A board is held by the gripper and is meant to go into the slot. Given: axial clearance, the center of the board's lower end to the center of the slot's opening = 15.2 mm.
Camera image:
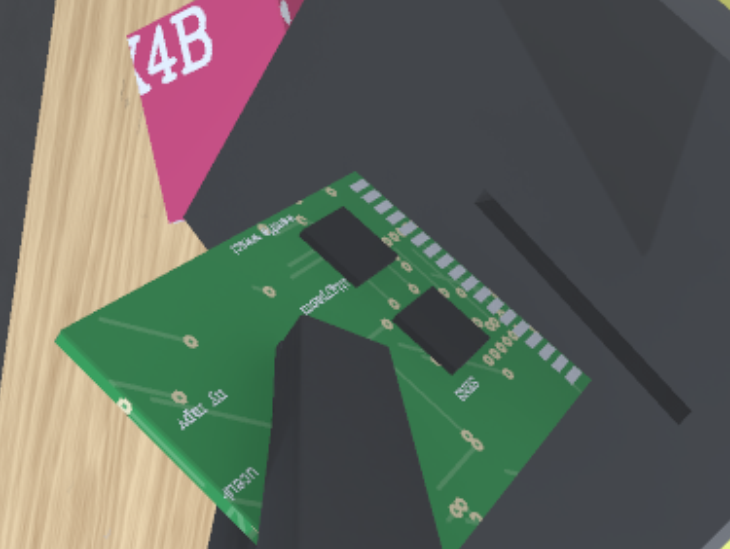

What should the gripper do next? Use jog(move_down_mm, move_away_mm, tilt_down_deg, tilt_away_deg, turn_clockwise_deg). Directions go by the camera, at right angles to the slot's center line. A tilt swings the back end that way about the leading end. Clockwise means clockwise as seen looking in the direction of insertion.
jog(6.5, -4.0, -13, 10, -1)
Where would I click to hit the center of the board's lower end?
[467, 276]
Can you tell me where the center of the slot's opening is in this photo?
[576, 300]
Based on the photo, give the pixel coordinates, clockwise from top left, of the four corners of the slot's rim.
[484, 188], [691, 411], [678, 425], [474, 202]
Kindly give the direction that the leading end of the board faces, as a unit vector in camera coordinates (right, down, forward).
[0.46, -0.20, 0.86]
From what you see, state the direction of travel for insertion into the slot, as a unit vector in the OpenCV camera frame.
[0.66, -0.05, 0.75]
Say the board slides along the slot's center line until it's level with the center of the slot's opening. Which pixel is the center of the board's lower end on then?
[536, 258]
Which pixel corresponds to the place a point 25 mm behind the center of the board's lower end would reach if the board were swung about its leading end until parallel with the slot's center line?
[327, 312]
